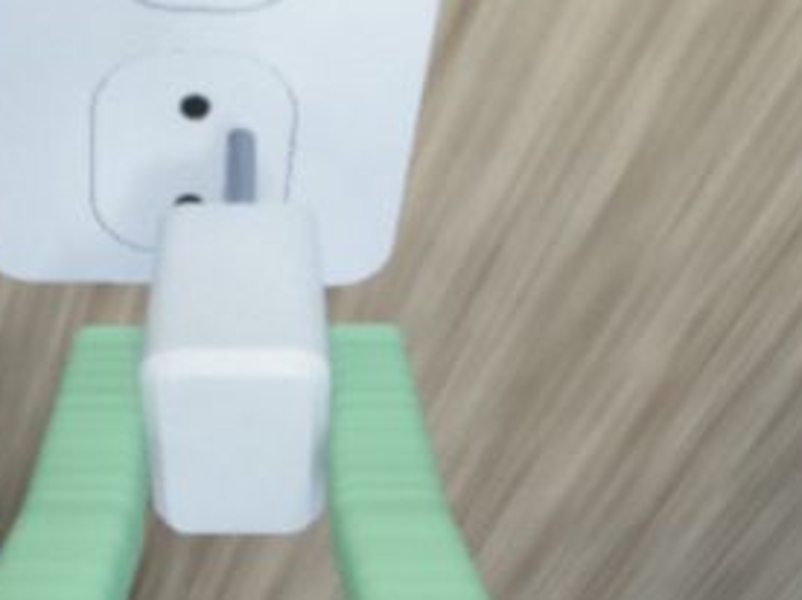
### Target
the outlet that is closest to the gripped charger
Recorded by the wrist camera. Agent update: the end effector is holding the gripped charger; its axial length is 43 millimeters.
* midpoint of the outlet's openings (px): [191, 158]
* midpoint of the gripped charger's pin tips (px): [242, 185]
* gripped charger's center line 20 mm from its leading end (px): [240, 292]
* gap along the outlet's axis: 6.1 mm
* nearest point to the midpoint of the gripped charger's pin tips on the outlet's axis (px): [192, 183]
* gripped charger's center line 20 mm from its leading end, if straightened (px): [249, 283]
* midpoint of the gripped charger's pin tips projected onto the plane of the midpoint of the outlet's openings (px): [240, 159]

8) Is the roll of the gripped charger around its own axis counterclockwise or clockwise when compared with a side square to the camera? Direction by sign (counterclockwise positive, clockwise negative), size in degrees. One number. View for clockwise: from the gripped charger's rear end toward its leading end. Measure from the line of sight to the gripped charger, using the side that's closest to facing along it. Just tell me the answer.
2

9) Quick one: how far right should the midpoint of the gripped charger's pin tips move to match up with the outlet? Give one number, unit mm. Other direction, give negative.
-7.5

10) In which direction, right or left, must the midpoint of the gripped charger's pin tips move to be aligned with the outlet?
left

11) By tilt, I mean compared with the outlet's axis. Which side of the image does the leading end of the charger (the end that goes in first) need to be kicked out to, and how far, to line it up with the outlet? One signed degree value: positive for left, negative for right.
4°

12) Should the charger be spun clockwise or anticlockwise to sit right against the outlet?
clockwise

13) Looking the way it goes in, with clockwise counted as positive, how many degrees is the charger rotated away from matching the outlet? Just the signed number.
-5
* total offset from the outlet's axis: 7.5 mm
